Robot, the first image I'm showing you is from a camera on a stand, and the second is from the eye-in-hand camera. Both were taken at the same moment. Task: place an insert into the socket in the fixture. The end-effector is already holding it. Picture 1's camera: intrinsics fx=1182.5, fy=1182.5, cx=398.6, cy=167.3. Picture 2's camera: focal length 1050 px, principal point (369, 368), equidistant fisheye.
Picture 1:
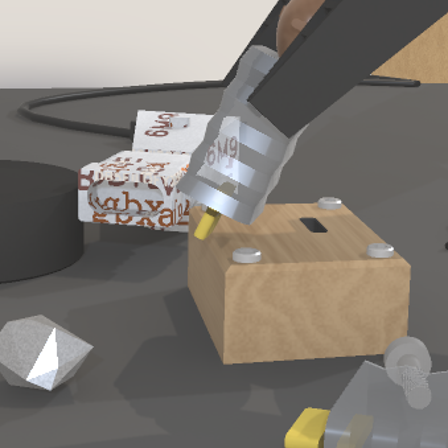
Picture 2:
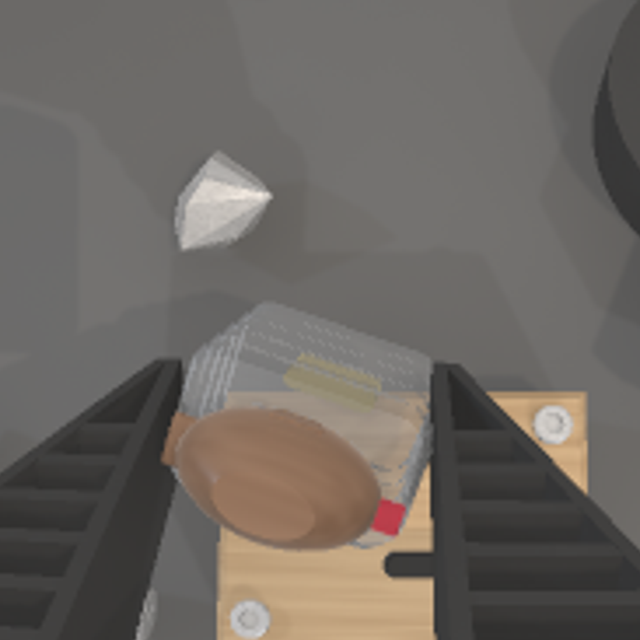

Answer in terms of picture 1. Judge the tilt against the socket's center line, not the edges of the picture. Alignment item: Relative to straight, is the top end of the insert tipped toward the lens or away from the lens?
The top end is tipped 3° away from the lens.

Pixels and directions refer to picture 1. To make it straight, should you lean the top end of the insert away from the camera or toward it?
toward

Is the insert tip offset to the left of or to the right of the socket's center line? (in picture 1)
left

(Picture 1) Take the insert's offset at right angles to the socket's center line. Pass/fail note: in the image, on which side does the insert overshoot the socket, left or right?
Left

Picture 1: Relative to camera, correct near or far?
Far

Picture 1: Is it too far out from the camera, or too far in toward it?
Too far in toward the camera, 20.0 mm.

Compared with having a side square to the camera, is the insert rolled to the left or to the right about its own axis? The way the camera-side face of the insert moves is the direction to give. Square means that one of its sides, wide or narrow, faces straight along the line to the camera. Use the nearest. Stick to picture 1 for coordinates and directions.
left

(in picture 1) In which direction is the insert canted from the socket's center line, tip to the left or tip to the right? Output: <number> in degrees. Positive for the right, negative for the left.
-26

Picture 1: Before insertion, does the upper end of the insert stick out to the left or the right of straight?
right

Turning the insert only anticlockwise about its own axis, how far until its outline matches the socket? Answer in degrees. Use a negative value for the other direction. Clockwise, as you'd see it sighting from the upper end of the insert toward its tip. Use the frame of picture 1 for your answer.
20

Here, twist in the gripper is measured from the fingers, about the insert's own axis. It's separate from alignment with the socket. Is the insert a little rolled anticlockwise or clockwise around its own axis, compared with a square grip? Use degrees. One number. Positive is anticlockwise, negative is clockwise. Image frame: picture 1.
-18
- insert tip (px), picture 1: (203, 233)
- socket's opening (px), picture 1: (313, 224)
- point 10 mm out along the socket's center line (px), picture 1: (314, 184)
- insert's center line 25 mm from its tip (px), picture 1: (254, 134)
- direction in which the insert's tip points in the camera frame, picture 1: [-0.47, 0.88, 0.09]
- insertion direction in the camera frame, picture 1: [-0.05, 0.98, 0.20]
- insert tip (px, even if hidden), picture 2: (339, 373)
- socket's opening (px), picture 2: (434, 564)
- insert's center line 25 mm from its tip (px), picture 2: (315, 414)
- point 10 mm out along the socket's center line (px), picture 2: (435, 561)
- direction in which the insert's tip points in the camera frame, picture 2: [0.09, -0.21, 0.97]
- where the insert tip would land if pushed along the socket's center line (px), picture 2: (340, 377)
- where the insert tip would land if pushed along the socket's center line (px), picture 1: (202, 244)

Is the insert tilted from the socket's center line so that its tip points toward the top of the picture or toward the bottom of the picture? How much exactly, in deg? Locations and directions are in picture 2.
up, 26°
